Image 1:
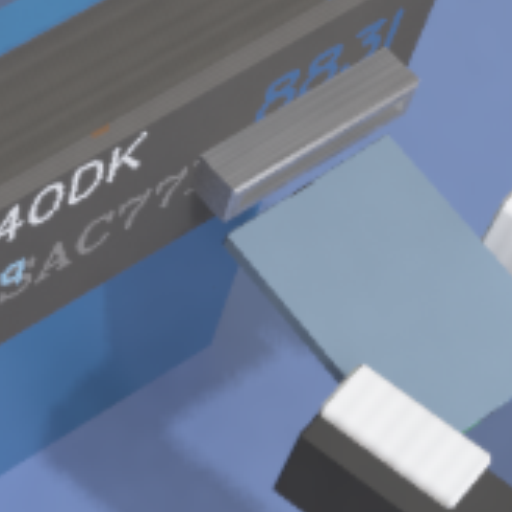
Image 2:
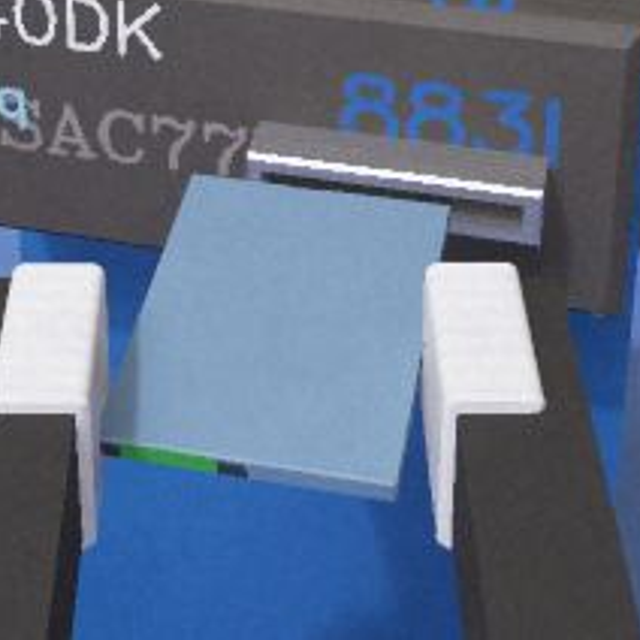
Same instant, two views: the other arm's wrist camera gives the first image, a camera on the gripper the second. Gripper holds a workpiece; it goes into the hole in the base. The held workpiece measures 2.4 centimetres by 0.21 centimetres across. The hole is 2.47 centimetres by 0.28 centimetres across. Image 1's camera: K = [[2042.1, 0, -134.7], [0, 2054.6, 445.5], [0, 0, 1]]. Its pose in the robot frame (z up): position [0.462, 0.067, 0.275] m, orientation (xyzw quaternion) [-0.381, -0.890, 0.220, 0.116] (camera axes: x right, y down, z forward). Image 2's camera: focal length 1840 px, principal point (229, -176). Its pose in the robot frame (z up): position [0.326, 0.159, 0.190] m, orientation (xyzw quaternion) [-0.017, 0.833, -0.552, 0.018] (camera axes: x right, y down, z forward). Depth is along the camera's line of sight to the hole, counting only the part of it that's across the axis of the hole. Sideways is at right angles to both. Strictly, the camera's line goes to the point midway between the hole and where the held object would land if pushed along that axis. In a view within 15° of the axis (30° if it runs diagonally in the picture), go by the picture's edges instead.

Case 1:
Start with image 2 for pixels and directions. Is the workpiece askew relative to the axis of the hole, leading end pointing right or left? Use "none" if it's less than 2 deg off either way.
Left
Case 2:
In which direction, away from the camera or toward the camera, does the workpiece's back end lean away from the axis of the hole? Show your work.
Leading end at (319, 196)
30 mm back along its center line: (248, 449)
If it were straight, that would be at (239, 413)
The difference has a component of 33.5 px away from the camera
At about 9.78 px/mm, that's 33.5 / 9.78 = 3.4 mm
Its back end leans asin(3.4 / 30) = 7° that way, so its leading end points toward the camera
So: Away
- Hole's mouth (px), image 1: (323, 152)
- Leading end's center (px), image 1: (305, 187)
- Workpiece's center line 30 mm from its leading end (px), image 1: (483, 395)
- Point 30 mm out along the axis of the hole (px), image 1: (507, 341)
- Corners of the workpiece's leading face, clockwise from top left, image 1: (226, 234), (387, 132), (380, 142), (221, 243)
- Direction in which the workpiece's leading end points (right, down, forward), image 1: [-0.58, -0.77, 0.26]
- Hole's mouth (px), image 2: (390, 201)
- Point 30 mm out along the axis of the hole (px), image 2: (324, 414)
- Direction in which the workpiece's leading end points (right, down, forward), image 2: [0.23, -0.49, 0.84]
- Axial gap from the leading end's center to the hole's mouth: 3.2 mm
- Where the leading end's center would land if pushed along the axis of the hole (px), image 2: (326, 177)
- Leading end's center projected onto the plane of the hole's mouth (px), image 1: (286, 167)
